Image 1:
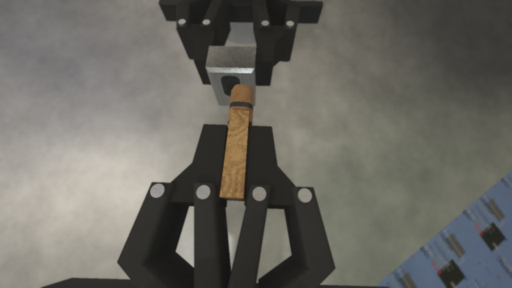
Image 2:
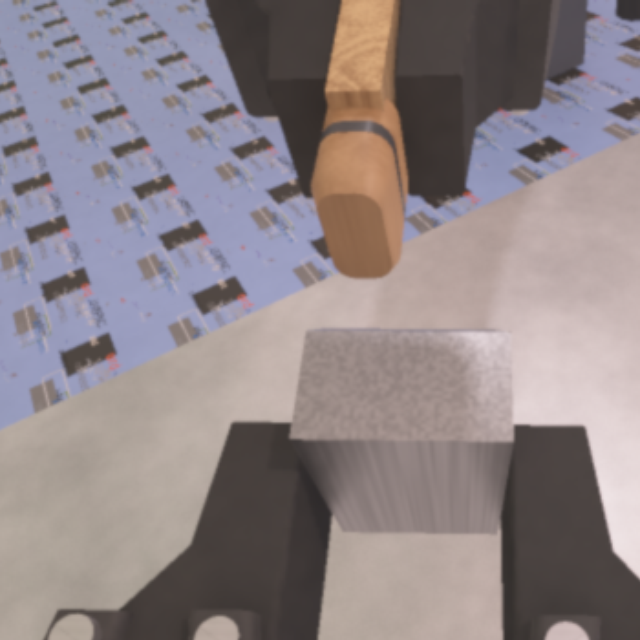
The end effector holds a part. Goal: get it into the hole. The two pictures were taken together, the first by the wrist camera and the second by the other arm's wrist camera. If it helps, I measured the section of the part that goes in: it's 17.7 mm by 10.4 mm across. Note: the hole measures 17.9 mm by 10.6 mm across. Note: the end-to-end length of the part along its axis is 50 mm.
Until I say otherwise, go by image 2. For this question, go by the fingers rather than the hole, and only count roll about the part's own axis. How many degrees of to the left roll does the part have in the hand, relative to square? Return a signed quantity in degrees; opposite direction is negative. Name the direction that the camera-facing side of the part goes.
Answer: 1
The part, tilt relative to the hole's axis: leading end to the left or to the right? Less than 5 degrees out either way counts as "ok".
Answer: ok
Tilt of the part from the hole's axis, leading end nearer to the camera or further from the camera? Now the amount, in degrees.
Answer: 2 degrees nearer
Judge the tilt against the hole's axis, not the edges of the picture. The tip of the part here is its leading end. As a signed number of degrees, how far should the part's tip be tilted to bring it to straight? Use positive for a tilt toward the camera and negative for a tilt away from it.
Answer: -2°
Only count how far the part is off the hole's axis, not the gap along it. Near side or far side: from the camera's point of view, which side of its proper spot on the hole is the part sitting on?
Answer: Near side
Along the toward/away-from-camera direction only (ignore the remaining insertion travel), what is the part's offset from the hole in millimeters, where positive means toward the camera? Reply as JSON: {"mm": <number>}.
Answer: {"mm": 11}
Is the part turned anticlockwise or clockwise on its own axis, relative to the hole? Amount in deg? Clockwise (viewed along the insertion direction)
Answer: 3 degrees clockwise
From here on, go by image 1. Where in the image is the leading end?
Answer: (243, 93)
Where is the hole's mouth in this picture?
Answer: (231, 86)
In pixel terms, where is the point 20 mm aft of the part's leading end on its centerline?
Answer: (240, 131)
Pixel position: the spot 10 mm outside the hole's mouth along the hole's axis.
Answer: (230, 101)
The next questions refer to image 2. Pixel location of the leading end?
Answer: (356, 239)
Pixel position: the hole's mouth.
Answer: (420, 376)
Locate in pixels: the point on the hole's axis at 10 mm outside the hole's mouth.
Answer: (423, 321)
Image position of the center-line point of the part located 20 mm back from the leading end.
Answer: (370, 146)
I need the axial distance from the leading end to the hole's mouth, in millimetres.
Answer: 14
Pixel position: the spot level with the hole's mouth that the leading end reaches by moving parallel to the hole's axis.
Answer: (346, 322)
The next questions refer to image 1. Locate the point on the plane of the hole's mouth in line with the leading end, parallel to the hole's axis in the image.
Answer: (245, 71)
